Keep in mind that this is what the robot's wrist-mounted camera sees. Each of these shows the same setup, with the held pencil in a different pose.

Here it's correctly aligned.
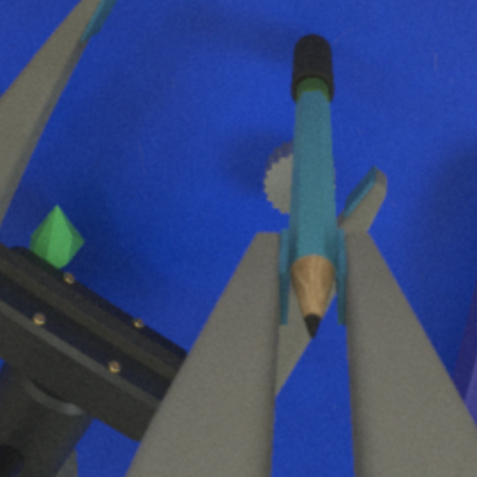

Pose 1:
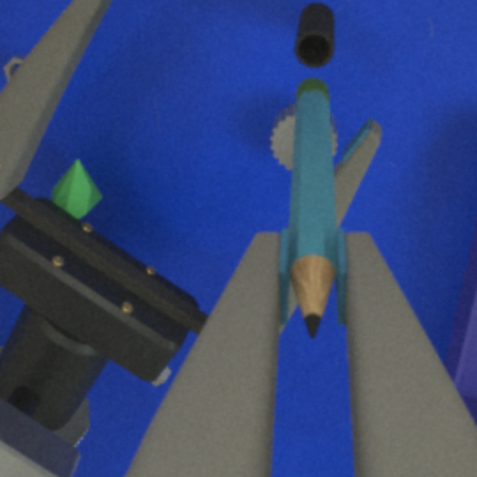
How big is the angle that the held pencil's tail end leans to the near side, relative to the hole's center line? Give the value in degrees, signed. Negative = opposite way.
0
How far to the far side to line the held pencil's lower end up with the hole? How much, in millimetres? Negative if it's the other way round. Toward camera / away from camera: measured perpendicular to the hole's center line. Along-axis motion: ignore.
-6.2
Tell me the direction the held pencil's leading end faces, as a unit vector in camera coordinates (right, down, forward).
[0.00, -0.56, 0.83]

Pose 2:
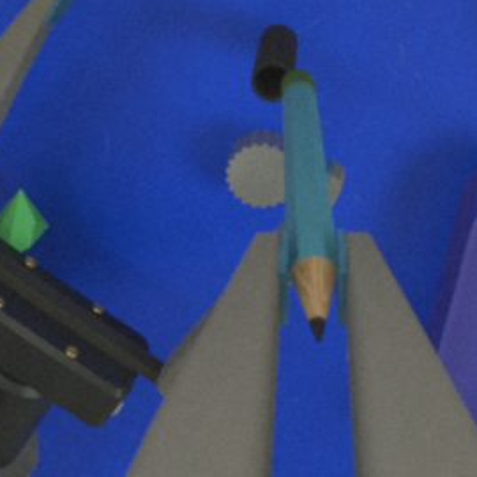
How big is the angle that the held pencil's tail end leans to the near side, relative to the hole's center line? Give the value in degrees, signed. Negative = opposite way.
-1
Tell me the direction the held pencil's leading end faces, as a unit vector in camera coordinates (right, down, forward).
[-0.05, -0.58, 0.81]

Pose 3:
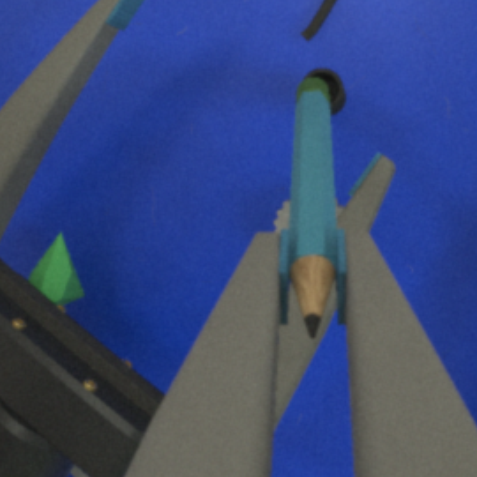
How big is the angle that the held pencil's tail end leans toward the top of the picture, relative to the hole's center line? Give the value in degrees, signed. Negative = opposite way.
-24
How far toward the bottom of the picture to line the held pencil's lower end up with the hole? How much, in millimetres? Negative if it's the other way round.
-1.3
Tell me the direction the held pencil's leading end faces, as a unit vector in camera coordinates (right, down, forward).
[0.00, -0.56, 0.83]

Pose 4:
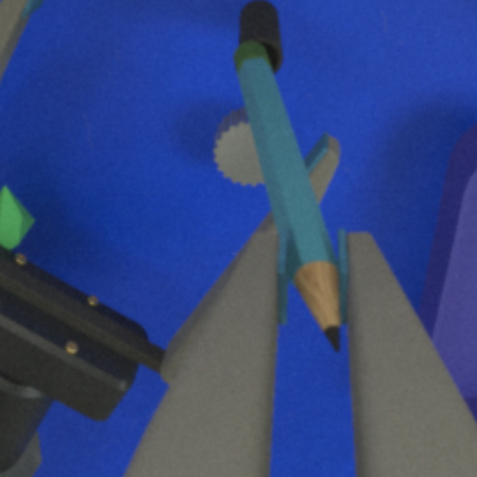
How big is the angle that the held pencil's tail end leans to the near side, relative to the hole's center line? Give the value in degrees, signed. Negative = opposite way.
-5
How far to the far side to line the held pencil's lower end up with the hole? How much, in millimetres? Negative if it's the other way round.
+1.7
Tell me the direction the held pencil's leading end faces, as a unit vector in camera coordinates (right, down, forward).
[-0.19, -0.66, 0.73]
